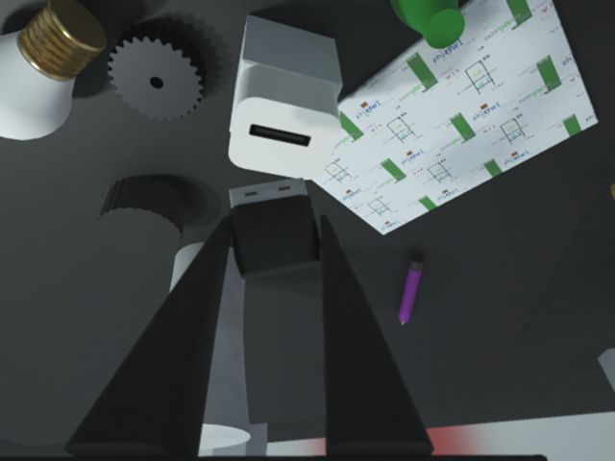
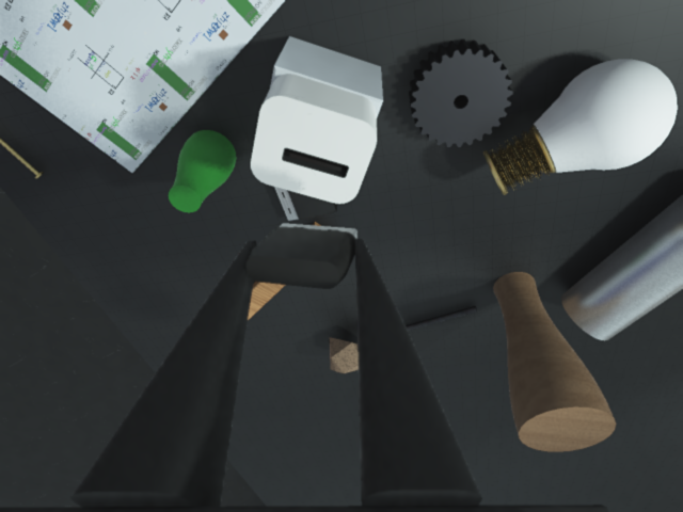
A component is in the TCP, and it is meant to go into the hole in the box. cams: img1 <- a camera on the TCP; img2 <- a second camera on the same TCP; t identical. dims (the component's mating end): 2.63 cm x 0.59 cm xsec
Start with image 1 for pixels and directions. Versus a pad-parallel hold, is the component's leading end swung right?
no
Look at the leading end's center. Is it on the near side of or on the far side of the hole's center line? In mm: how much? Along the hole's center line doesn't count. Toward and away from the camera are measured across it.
near side, 6.1 mm
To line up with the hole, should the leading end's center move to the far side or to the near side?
far side
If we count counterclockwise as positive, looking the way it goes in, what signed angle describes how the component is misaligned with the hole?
18°
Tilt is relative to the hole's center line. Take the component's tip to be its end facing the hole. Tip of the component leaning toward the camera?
Yes
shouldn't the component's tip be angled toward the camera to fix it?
no
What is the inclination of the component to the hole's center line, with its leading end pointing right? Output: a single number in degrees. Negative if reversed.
-10
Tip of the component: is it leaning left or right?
Left.
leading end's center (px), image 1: (267, 186)
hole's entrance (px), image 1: (280, 135)
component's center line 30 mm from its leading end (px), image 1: (280, 266)
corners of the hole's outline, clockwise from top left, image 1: (250, 123), (312, 136), (308, 147), (248, 134)
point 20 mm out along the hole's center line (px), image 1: (280, 167)
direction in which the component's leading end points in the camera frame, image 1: [-0.19, -0.92, 0.35]
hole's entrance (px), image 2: (315, 163)
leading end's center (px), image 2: (318, 233)
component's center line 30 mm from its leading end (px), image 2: (293, 270)
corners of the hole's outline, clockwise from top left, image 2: (284, 146), (350, 166), (345, 179), (281, 160)
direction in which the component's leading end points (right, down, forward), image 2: [0.19, -0.39, 0.90]
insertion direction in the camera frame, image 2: [0.05, -0.65, 0.76]
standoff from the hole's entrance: 36.9 mm
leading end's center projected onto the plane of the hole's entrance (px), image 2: (326, 177)
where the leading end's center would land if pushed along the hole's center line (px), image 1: (269, 123)
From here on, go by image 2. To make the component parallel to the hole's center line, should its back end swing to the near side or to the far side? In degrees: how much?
far side, 16°
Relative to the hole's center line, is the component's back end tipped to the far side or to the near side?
near side
